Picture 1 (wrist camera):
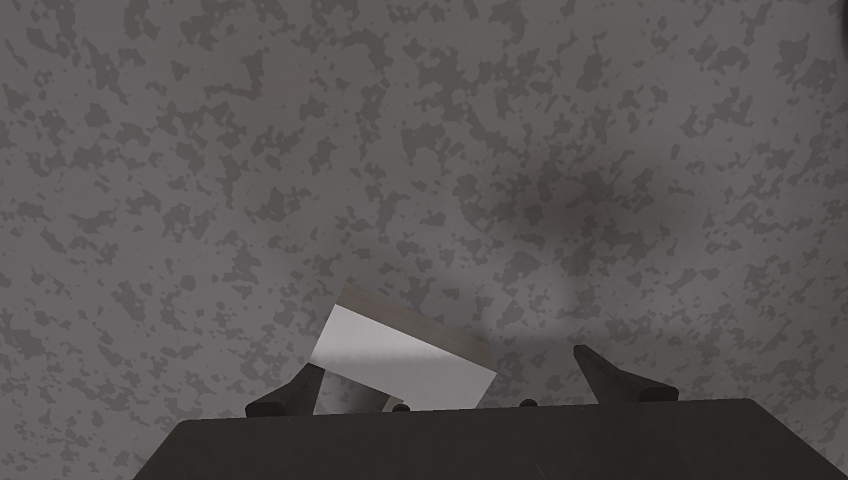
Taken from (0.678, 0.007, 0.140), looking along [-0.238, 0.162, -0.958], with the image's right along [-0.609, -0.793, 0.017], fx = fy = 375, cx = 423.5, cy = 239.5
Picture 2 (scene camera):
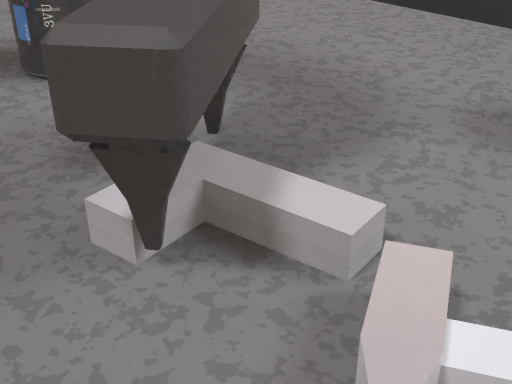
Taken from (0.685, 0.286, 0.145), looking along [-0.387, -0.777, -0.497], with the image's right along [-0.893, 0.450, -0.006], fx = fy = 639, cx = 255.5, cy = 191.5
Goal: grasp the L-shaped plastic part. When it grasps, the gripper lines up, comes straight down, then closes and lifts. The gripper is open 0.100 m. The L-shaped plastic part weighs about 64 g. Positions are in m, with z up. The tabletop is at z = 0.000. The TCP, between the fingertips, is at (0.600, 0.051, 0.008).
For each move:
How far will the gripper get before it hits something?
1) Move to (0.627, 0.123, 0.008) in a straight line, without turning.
About 0.038 m
